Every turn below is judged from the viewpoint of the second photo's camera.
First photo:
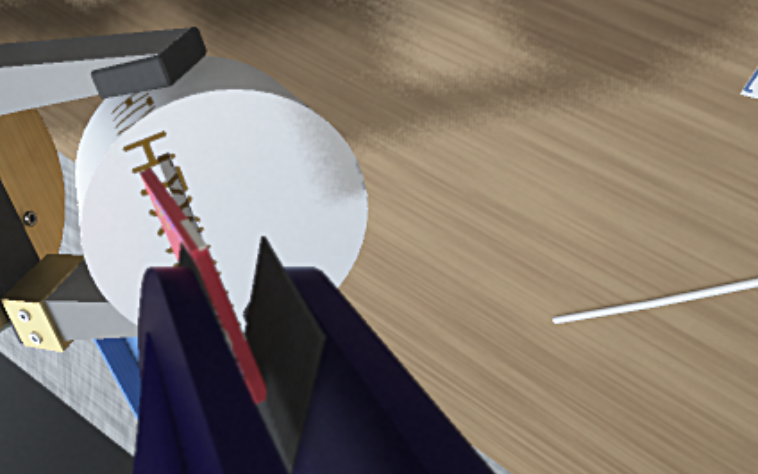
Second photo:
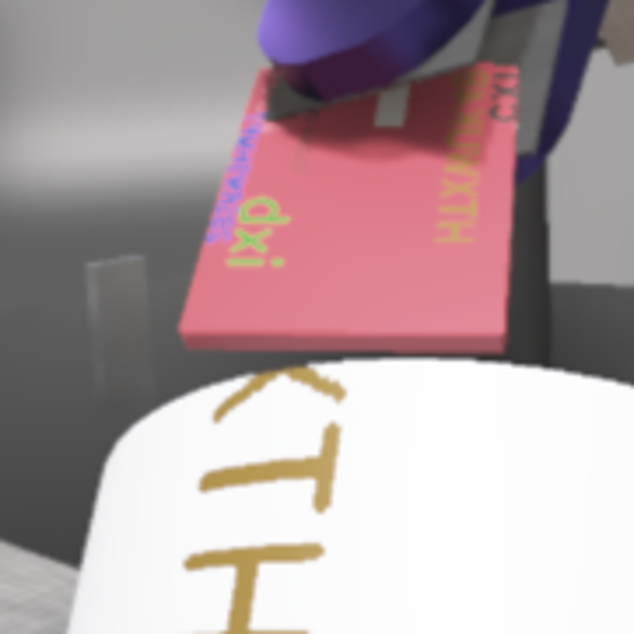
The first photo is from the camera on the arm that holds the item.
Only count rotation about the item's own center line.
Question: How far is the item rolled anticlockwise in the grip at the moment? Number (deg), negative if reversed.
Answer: -25
